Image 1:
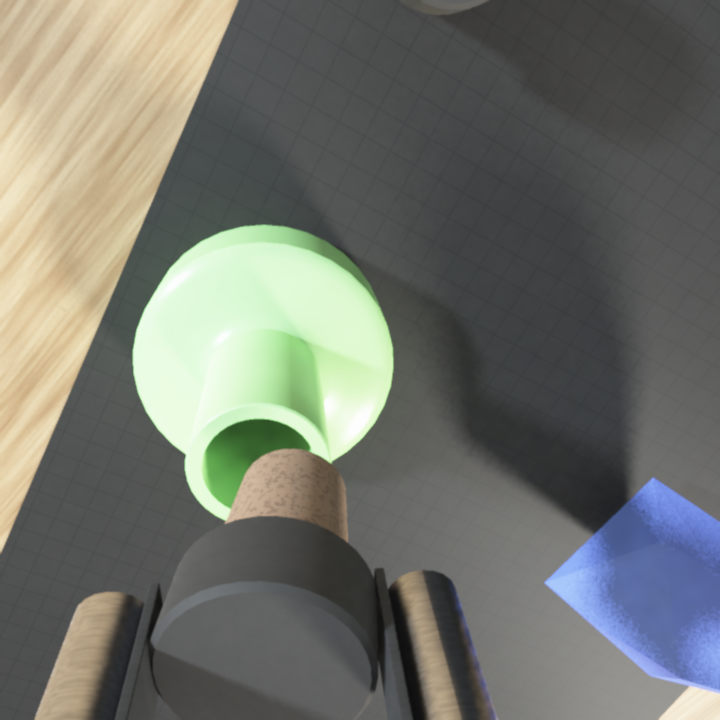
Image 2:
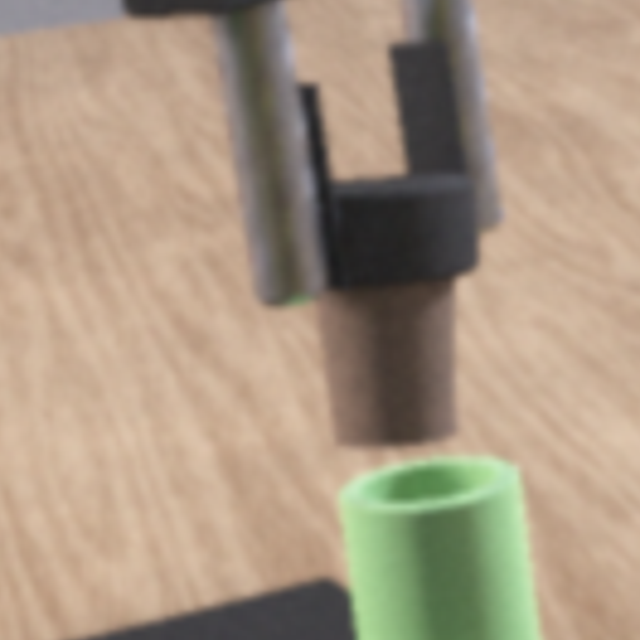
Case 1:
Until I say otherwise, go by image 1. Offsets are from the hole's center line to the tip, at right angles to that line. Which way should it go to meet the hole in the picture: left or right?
Left
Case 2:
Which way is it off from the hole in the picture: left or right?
Right
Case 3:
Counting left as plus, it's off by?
-7.0 mm
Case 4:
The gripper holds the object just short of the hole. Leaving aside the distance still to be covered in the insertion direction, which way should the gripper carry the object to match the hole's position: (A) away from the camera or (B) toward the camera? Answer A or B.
A
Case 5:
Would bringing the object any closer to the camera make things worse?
Yes
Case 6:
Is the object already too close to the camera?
Yes
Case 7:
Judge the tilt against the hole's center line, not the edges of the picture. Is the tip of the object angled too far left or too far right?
Too far right
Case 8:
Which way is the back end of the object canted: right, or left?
It's canted left.
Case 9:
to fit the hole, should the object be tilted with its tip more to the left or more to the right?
left
